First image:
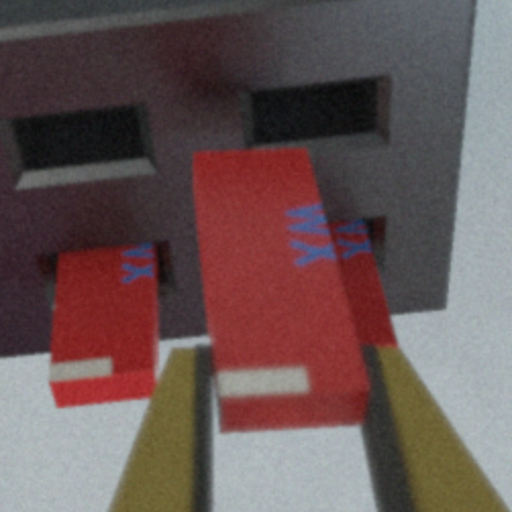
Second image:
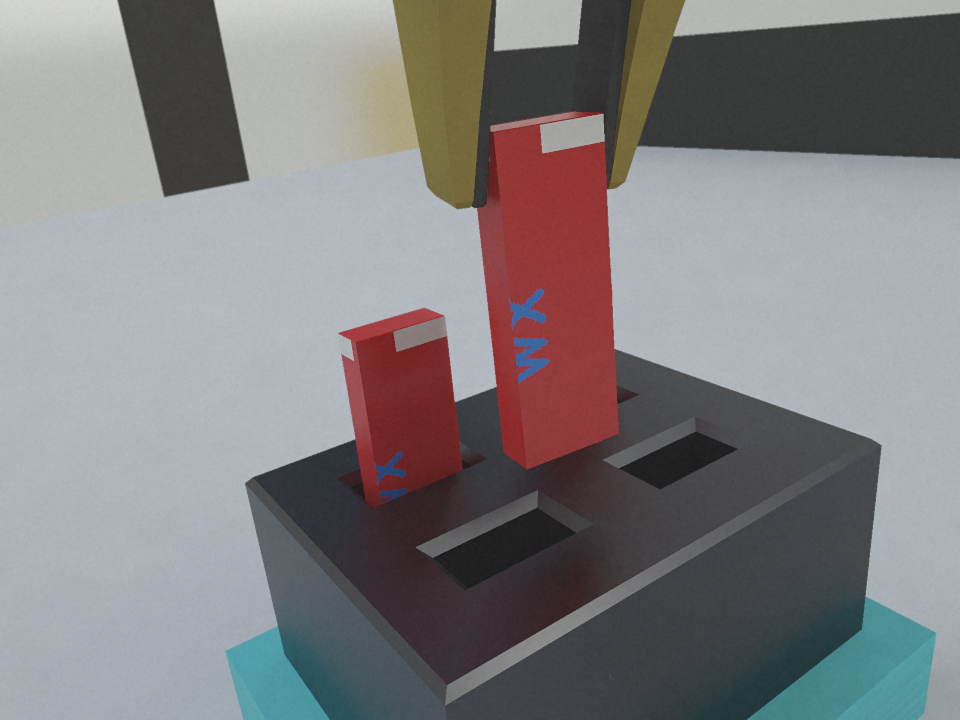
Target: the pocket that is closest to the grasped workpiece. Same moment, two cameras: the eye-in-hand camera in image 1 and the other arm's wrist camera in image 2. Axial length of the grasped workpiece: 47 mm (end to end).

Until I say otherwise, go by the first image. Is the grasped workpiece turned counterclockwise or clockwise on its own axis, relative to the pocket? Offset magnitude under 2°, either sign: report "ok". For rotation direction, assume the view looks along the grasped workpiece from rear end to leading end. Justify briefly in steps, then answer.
Across its leading end, its midline runs from (193, 169) to (304, 165)
Matched to the pocket, that would run from (193, 174) to (304, 160)
So it's rolled about 6° clockwise
So: Clockwise
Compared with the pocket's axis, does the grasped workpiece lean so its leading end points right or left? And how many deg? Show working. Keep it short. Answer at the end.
Leading end at (249, 167)
30 mm back along its center line: (274, 307)
If it were straight, that would be at (270, 306)
The difference has a component of 3.5 px right
At about 8.05 px/mm, that's 3.5 / 8.05 = 0.4 mm
Its rear end leans asin(0.4 / 30) = 1° that way, so its leading end points left
So: Left, 1°
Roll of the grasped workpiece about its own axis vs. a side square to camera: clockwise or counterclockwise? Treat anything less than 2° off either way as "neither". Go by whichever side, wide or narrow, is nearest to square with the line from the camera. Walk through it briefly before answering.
Across its leading end, its midline runs from (193, 169) to (304, 165)
Square to the camera, that would run from (194, 177) to (304, 157)
So it's rolled about 10° clockwise
So: Clockwise
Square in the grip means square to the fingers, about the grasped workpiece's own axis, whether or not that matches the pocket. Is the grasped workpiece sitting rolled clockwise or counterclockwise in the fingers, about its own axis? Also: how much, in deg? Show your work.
Across its leading end, its midline runs from (193, 169) to (304, 165)
Square in the fingers, that would run from (193, 170) to (304, 165)
So it's rolled about 0°
So: 0°
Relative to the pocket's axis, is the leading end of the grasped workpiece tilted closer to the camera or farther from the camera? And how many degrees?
0°
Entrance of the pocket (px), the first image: (316, 119)
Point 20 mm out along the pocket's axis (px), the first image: (336, 196)
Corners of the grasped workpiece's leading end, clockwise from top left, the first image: (193, 151), (306, 147), (302, 182), (193, 187)
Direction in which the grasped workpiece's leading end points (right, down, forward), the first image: [-0.08, -0.67, 0.74]
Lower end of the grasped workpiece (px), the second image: (561, 443)
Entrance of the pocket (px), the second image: (504, 535)
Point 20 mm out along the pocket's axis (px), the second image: (493, 414)
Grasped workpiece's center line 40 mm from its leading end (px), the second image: (540, 175)
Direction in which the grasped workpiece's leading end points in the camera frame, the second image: [0.11, 0.92, 0.37]
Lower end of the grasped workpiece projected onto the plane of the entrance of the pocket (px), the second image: (565, 507)
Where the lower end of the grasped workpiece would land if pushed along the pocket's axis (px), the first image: (242, 126)
